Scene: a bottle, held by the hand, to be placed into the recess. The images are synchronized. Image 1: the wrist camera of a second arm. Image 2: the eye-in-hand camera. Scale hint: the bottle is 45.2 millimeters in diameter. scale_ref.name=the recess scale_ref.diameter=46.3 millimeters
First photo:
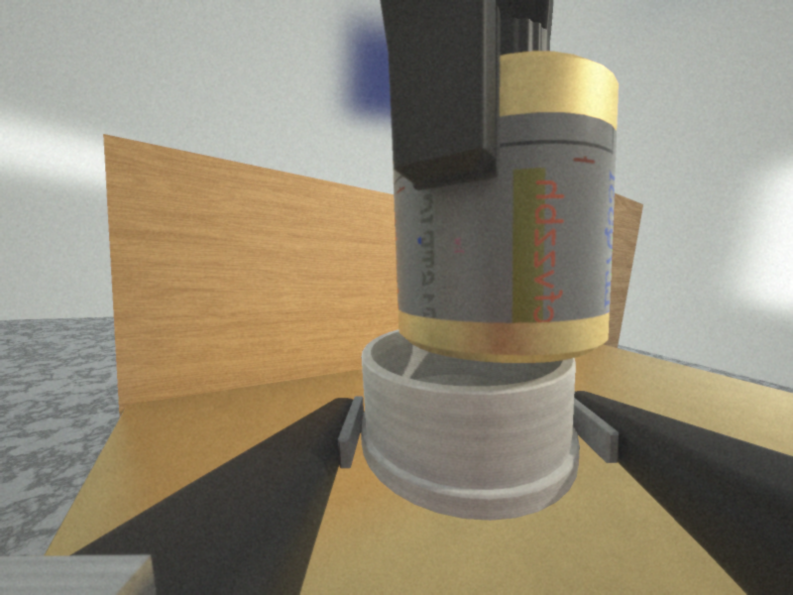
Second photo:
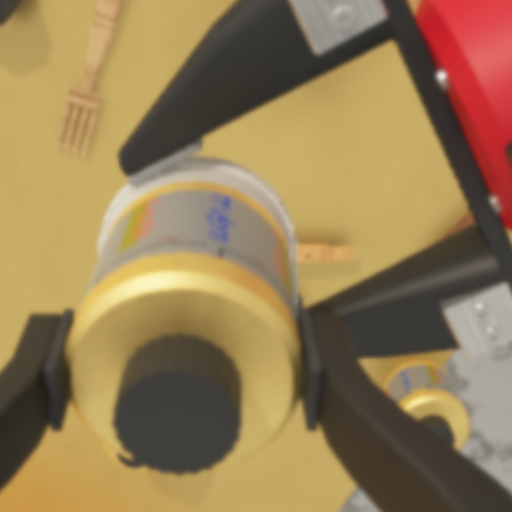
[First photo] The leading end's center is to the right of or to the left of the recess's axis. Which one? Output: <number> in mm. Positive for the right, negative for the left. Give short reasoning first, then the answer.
Leading end at [492, 335], recess at [460, 346]
Gap along the axis ≈ 3.8 mm
Pushed straight in, it lands at [492, 350]
Its miss has a component of 32.2 px to the right
Scale that way ≈ 4.13 px/mm
Offset = 32.2 / 4.13 = 7.8 mm
Answer: +7.8
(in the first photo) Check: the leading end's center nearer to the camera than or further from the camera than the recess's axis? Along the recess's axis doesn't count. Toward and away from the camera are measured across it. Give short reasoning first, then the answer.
The first photo: leading end at [492, 335], recess at [460, 346]
The second photo: leading end at [196, 266], recess at [196, 288]
Let g be the gap along the axis, d the offset away from the first photo's camera, and s the offset to the right in the first photo
s ≈ 7.8 mm
In the first photo it looks 2.8 mm out along the axis: 0.95 g + 0.31 d - 0.02 s = 2.8
In the second photo it looks -0.2 mm across the axis (right is positive): -0.95 d - 0.31 s = -0.2
Solving: g = 3.9 mm, d = -2.3 mm
Answer: Nearer
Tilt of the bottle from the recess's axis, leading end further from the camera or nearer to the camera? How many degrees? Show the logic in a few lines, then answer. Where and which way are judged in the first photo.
Leading end at [492, 335]
30 mm back along its center line: [492, 207]
If it were straight, that would be at [492, 206]
The difference has a component of 0.9 px further from the camera
At about 0.67 px/mm, that's 0.9 / 0.67 = 1.3 mm
Its back end leans asin(1.3 / 30) = 2° that way, so its leading end points nearer to the camera
Answer: Nearer, 2°
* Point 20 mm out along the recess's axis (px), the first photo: [459, 268]
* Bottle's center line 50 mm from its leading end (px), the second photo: [181, 387]
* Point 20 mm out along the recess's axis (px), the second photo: [195, 329]
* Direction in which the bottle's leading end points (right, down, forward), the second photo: [0.04, -0.46, 0.89]
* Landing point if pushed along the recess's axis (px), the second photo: [197, 259]
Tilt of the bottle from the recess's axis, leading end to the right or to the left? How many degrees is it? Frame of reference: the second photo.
Right, 2°
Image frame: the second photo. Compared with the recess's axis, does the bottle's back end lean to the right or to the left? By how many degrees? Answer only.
Left, 2°
